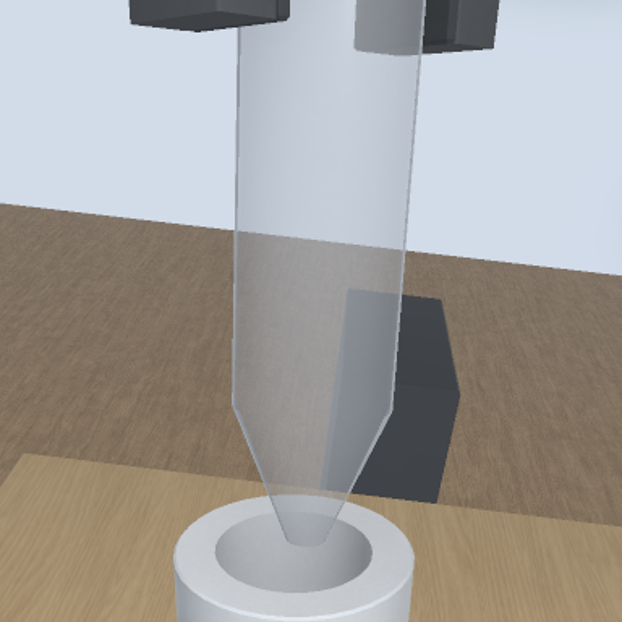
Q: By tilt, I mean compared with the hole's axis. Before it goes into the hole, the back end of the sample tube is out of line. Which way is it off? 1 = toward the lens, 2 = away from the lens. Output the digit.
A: 2
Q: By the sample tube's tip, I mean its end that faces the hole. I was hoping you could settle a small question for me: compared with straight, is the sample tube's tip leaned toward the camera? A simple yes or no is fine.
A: Yes
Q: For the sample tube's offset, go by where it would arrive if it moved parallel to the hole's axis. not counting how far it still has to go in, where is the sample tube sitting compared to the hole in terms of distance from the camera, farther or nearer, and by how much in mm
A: farther, 1.7 mm
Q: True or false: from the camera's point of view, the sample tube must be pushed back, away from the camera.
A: False
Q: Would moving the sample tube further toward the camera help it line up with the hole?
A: Yes
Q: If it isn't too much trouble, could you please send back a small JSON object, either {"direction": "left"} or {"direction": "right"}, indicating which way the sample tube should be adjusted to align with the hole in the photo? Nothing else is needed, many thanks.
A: {"direction": "left"}
